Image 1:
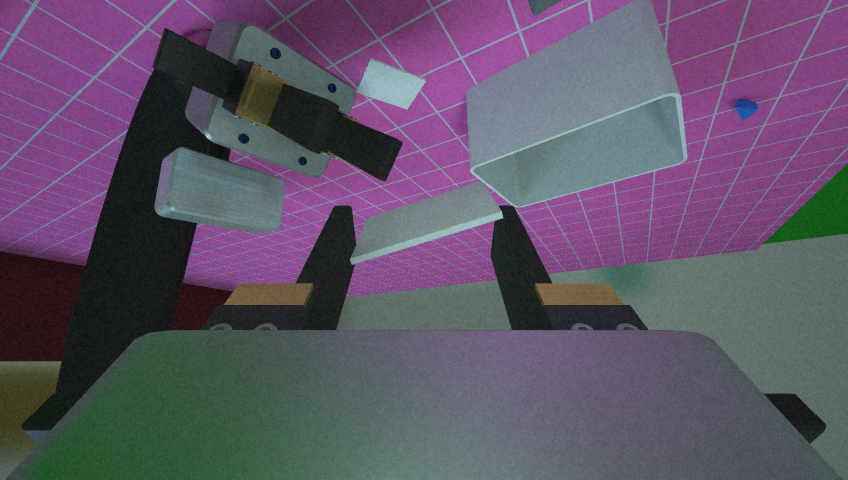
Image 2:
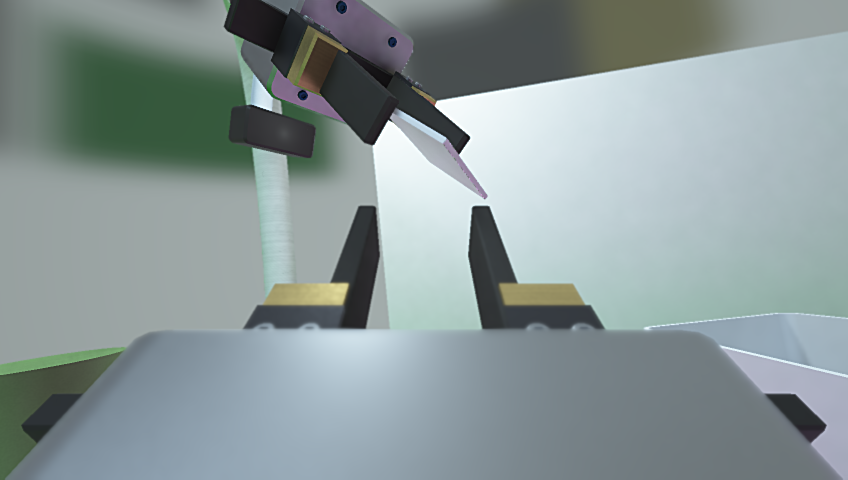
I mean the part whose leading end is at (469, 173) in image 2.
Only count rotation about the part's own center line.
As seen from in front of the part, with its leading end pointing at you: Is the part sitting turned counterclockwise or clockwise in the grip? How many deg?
clockwise, 19 degrees

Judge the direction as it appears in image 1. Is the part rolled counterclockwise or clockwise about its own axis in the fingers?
counterclockwise

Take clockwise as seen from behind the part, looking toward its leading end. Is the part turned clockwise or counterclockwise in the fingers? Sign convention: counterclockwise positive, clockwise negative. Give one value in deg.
19
